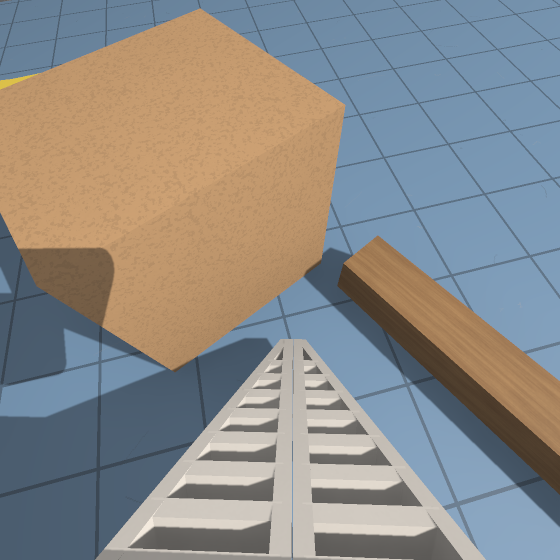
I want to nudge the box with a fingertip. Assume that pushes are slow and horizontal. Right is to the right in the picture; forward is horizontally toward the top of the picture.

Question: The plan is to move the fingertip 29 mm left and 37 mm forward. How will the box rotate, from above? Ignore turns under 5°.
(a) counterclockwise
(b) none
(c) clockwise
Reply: b
